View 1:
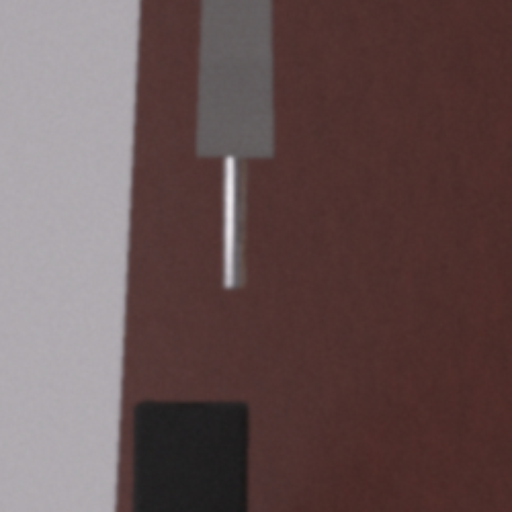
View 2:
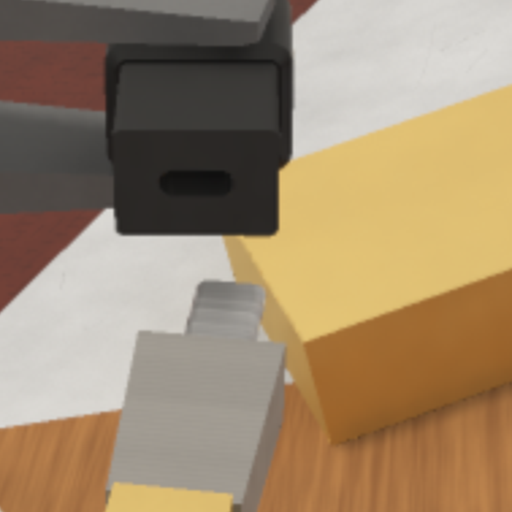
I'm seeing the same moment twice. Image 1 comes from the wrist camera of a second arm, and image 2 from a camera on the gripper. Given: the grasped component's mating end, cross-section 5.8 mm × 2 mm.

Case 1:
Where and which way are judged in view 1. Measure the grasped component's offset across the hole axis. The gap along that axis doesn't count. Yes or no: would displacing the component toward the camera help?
Yes
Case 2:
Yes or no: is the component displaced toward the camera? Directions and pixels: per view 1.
No
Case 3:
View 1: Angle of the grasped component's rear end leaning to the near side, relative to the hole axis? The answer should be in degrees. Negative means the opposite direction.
+7
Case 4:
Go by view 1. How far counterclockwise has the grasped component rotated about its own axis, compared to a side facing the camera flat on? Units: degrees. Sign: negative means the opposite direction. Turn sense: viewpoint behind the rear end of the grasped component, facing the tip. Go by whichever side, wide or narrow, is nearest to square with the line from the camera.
-1
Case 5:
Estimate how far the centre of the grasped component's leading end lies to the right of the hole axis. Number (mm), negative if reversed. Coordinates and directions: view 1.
+3.8
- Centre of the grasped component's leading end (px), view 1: x=234, y=285
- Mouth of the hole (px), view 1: x=192, y=404
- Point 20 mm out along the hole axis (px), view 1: x=194, y=186
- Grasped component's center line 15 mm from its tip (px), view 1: x=236, y=121
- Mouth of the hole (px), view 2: x=196, y=183
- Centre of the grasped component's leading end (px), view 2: x=231, y=291
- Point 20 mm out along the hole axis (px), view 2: x=191, y=312
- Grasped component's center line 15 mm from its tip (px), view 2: x=205, y=398
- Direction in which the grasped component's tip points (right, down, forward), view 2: [0.16, -0.46, 0.87]
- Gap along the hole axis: 11.1 mm
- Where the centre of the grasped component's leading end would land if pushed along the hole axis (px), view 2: x=231, y=222
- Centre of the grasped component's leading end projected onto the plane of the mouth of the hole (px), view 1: x=233, y=403
